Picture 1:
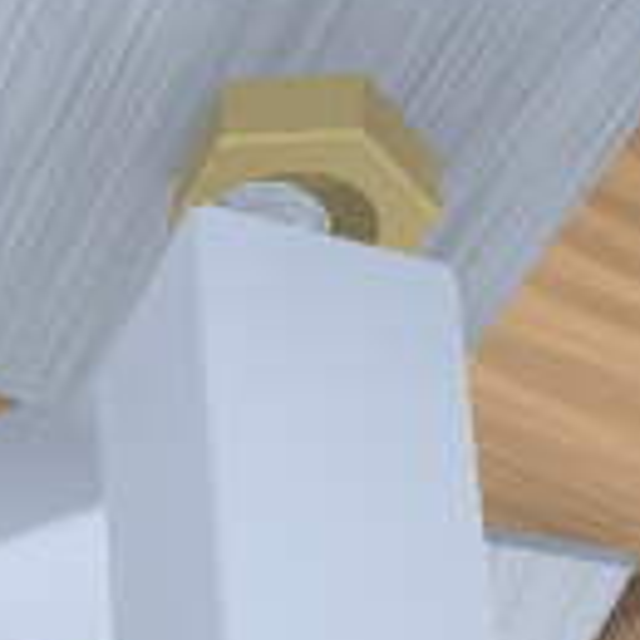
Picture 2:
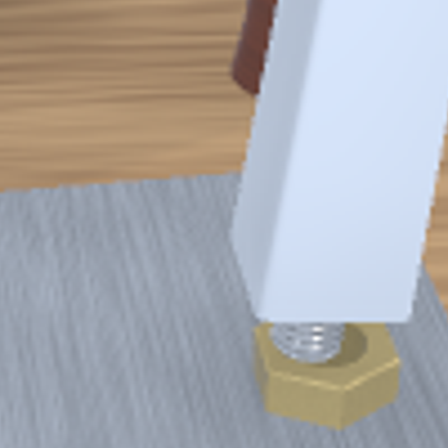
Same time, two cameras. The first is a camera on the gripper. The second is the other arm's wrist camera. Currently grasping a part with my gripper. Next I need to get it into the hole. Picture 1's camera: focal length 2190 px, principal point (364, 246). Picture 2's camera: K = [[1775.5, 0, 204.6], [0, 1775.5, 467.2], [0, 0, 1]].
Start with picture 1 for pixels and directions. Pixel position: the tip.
(265, 224)
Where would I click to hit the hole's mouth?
(304, 226)
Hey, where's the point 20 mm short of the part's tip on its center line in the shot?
(281, 425)
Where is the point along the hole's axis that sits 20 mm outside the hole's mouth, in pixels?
(294, 420)
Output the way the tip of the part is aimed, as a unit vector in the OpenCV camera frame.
[-0.09, -0.72, 0.69]
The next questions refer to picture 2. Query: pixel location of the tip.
(305, 342)
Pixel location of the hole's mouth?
(326, 341)
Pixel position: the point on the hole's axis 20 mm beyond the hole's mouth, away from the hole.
(334, 218)
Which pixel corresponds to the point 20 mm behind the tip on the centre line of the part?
(329, 217)
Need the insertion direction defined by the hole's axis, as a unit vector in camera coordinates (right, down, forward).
[-0.01, 0.76, 0.66]
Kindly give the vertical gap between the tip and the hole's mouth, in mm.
1
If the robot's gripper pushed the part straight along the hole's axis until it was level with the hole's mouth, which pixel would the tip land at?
(305, 345)
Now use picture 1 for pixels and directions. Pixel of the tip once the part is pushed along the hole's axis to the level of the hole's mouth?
(265, 218)
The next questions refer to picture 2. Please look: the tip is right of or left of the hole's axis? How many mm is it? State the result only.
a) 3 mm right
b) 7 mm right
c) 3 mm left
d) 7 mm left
c
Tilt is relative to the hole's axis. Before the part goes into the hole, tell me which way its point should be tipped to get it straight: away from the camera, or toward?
Away
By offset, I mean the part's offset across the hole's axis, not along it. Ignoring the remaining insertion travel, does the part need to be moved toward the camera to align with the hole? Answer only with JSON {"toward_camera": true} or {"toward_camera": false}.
{"toward_camera": false}
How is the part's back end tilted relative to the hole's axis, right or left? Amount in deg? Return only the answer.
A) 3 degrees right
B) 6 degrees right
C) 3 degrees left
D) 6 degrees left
B
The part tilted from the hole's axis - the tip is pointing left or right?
Left
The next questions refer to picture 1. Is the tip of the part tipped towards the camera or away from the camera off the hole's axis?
Towards
